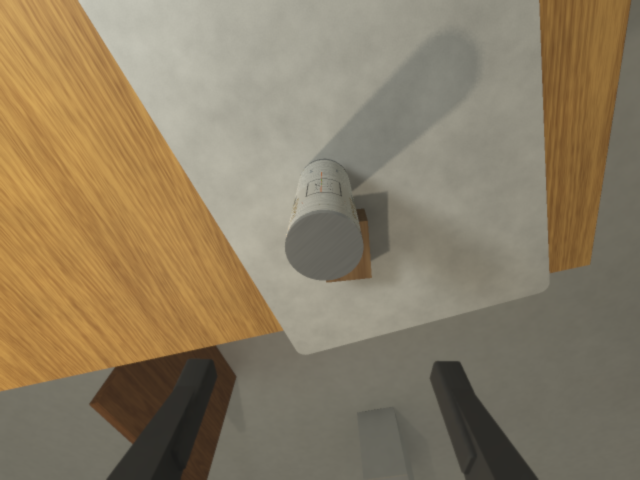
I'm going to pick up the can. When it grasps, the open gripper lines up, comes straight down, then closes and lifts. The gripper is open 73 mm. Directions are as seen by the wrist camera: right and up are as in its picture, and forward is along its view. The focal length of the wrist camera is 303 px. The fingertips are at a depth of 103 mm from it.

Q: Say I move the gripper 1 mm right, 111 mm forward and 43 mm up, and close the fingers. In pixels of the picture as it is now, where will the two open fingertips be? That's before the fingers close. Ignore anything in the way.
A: (271, 240) and (375, 241)

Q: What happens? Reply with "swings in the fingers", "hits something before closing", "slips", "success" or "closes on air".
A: success
